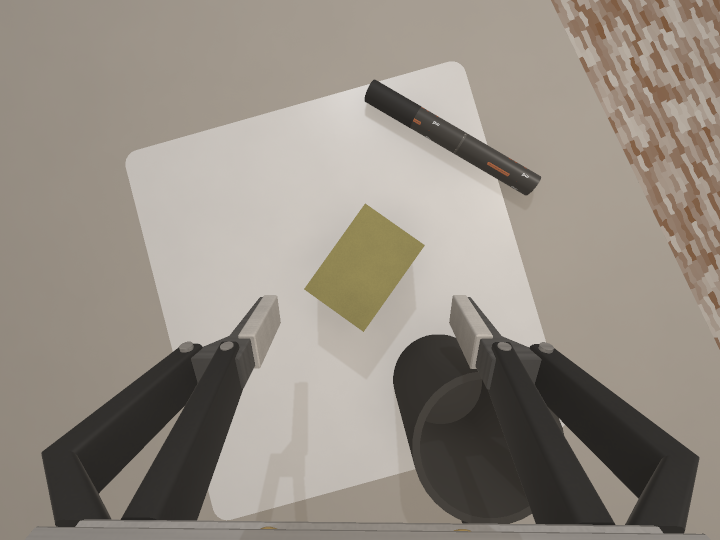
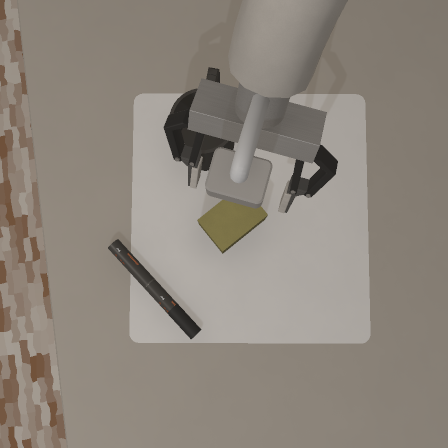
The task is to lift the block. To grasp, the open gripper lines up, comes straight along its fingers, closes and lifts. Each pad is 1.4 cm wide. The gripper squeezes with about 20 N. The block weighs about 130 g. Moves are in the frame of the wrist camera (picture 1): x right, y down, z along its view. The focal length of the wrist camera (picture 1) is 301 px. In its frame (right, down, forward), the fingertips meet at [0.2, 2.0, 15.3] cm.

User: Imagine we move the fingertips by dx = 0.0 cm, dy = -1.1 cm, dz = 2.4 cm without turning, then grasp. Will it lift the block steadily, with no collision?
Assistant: No.

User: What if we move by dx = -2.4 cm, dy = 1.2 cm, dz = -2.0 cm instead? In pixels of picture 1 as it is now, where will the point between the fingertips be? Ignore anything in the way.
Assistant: [311, 342]

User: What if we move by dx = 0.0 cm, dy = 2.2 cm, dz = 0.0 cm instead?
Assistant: [364, 352]

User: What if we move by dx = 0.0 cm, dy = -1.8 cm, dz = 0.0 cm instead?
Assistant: [364, 273]

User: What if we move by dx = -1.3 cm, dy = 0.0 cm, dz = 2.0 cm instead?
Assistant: [341, 304]
